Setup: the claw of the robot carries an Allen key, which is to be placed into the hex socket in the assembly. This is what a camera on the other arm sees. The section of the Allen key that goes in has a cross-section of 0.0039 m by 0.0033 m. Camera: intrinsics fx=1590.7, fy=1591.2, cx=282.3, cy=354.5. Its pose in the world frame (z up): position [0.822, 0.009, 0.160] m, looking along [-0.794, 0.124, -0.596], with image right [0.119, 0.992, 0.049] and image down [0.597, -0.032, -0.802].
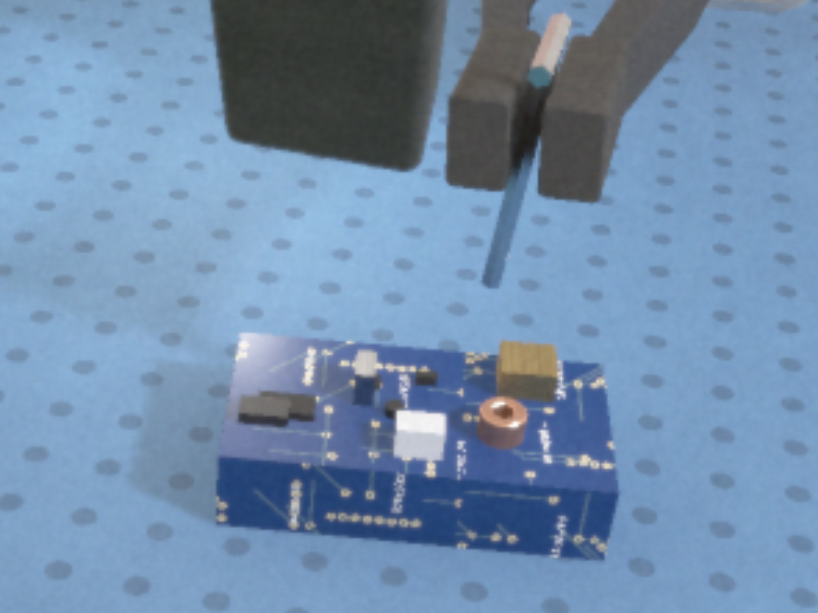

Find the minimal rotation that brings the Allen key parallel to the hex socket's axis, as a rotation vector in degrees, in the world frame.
[5, -3, 0]

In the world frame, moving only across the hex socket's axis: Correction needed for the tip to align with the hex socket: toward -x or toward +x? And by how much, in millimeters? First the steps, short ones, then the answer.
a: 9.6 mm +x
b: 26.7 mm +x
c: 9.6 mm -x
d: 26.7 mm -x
Move to the right ≈ 6.0 mm, along [0.31, 0.95, 0.00]
Move away from the viewer ≈ -8.2 mm, along [-0.95, 0.31, 0.00]
x: 6.0 × 0.31 + -8.2 × -0.95 = 9.6 mm
So: a

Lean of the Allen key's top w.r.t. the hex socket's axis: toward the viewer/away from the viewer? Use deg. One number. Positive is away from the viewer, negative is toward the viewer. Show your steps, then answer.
If it were straight, the Allen key would be seen about 57° from end-on
It's seen about 56° from end-on
Its top leans 57 - 56 = 1° toward the viewer, so its tip points away from the viewer
So: -1

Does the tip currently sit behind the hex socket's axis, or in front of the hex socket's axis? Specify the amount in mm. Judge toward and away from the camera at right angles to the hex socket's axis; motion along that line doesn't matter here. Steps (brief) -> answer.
Tip at [490, 283], hex socket at [504, 410]
Gap along the axis ≈ 21.5 mm
Pushed straight in, it lands at [476, 378]
Its miss has a component of 26.7 px away from the viewer
Scale that way ≈ 3.27 px/mm
Offset = 26.7 / 3.27 = 8.2 mm
So: 8.2 mm behind

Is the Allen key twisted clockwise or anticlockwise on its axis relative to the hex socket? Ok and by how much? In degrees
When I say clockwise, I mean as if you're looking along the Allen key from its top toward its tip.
Unclear from this view: somewhere between 52 deg clockwise and 1 deg clockwise. I'd look again from closer, or from another side.

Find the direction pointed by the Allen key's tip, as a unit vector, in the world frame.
[-0.04, -0.08, -1.00]

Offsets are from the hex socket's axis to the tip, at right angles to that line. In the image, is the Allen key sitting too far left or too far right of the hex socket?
Left

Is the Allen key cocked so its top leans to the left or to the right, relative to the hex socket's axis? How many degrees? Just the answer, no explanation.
5 deg right

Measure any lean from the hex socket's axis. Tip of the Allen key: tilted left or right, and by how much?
Left by 5°

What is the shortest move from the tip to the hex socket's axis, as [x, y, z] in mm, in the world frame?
[9.6, 3.1, 0.0]

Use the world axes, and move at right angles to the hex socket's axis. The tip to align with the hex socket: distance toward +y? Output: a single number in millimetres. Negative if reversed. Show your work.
Move to the right ≈ 6.0 mm, along [0.31, 0.95, 0.00]
Move away from the viewer ≈ -8.2 mm, along [-0.95, 0.31, 0.00]
y: 6.0 × 0.95 + -8.2 × 0.31 = 3.2 mm
So: 3.2
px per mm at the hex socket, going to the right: 5.5
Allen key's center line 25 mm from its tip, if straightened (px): [509, 161]
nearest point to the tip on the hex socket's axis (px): [520, 314]
